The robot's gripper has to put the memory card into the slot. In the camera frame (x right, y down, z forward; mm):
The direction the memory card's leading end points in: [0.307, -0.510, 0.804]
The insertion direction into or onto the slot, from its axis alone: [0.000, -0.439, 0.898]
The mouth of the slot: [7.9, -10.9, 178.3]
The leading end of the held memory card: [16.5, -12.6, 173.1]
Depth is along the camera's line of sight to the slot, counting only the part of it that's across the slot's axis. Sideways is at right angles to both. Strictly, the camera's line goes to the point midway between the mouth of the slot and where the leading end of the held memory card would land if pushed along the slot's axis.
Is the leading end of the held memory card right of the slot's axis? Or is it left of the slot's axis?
right
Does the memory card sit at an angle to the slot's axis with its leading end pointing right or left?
right
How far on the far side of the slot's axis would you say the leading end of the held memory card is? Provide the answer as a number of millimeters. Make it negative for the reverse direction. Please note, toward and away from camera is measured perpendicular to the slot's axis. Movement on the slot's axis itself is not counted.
-2.1
